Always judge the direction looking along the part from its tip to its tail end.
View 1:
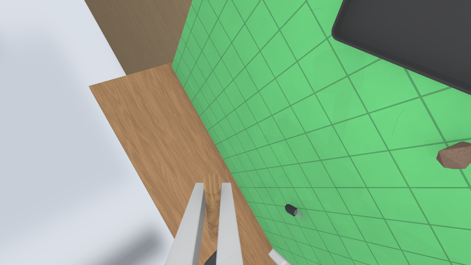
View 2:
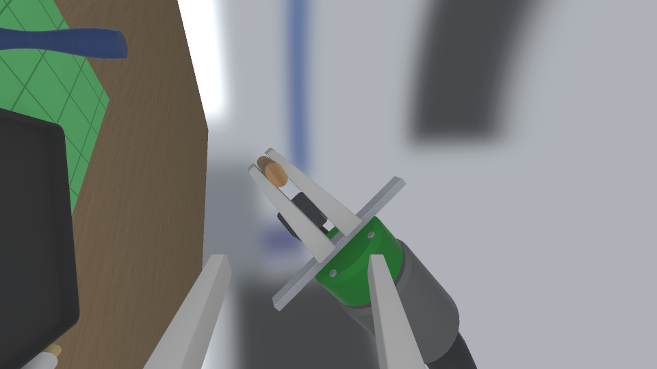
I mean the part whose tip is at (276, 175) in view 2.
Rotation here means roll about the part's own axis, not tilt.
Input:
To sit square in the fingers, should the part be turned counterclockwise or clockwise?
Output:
counterclockwise

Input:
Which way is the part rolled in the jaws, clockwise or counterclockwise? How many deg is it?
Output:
clockwise, 11°
